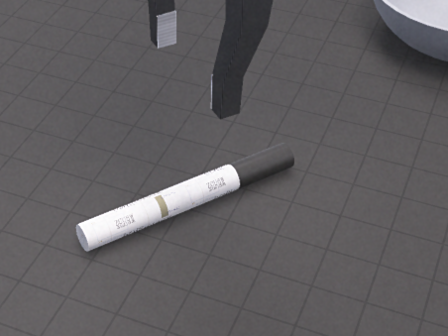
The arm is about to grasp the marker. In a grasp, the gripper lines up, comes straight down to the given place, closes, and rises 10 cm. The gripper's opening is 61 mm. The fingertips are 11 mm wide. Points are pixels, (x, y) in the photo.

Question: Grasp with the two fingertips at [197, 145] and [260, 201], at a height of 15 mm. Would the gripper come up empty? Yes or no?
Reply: Yes
